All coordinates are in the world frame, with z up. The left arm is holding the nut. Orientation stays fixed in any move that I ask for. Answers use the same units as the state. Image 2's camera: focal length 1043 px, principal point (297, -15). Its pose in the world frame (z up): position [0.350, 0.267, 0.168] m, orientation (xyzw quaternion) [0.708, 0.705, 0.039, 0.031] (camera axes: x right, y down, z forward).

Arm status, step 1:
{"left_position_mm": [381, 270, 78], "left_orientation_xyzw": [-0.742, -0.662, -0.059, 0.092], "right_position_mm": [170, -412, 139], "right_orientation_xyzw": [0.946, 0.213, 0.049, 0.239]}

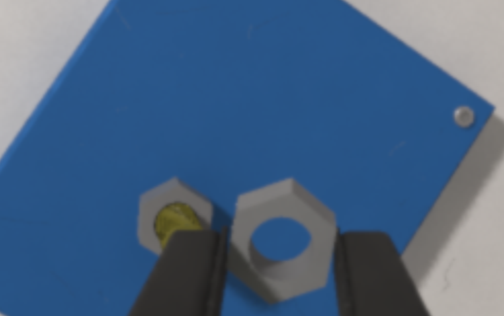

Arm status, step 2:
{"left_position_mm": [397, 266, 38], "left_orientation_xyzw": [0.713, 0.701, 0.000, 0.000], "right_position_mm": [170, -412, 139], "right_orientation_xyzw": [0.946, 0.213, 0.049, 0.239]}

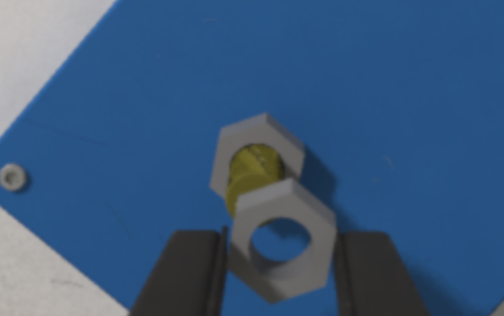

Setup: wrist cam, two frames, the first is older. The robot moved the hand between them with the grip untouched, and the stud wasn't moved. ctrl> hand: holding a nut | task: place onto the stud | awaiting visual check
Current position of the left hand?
[397, 266, 38]
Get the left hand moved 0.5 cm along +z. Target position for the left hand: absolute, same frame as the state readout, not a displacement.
[397, 266, 43]
